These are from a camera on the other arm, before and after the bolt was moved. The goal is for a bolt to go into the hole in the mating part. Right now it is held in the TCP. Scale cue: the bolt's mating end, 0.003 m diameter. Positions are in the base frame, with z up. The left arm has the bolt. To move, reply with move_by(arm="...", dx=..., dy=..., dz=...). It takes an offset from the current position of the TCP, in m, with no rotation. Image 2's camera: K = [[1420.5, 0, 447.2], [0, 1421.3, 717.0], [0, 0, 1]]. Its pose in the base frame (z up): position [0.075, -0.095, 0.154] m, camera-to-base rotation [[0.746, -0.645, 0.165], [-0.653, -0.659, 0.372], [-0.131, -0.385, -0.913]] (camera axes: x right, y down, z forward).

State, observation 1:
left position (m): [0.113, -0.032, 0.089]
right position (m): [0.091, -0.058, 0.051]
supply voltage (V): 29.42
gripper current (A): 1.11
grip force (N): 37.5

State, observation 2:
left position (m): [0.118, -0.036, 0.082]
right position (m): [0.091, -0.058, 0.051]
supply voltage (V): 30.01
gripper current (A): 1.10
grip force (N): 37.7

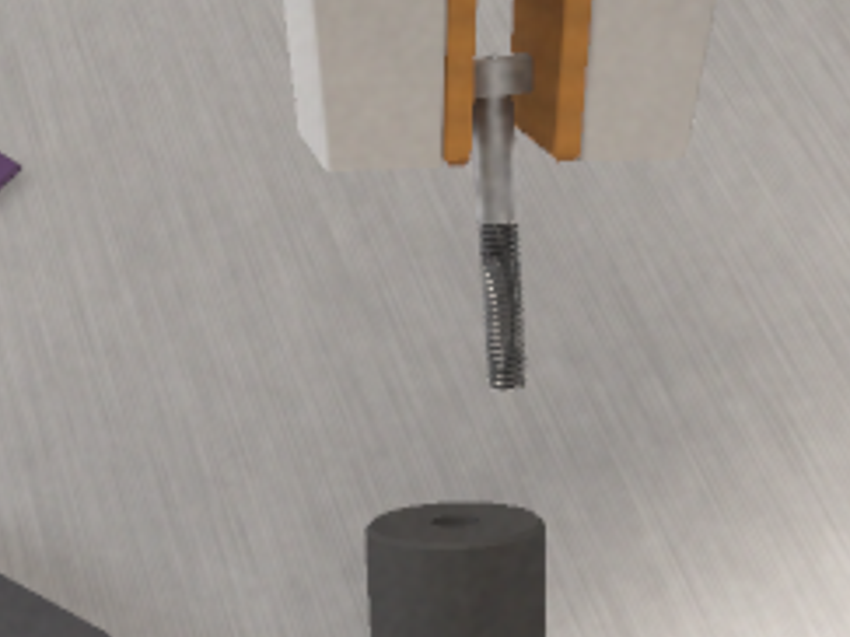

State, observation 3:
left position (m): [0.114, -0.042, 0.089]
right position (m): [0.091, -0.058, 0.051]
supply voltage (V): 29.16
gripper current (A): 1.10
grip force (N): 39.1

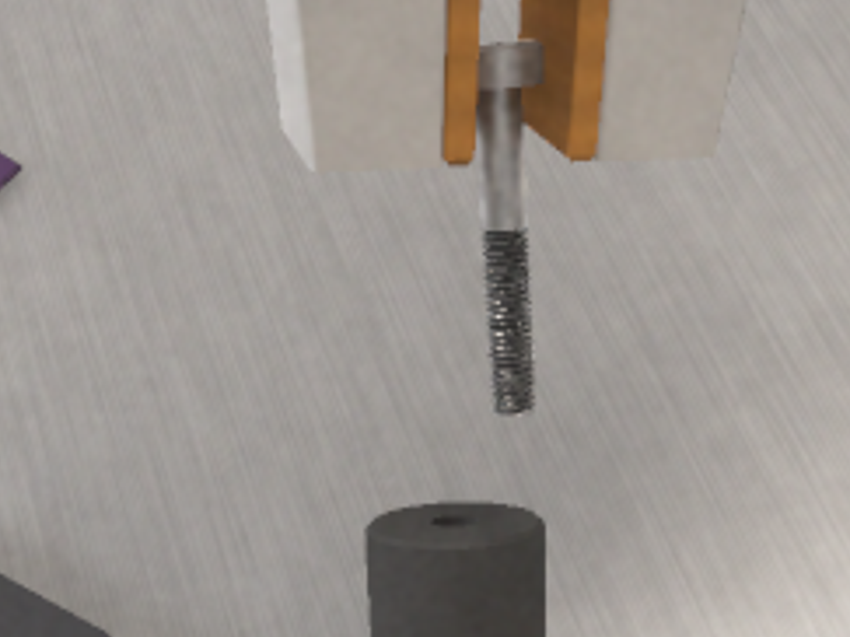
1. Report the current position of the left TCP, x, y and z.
[0.114, -0.042, 0.089]
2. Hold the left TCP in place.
move_by(arm="left", dx=0.000, dy=0.000, dz=0.000)
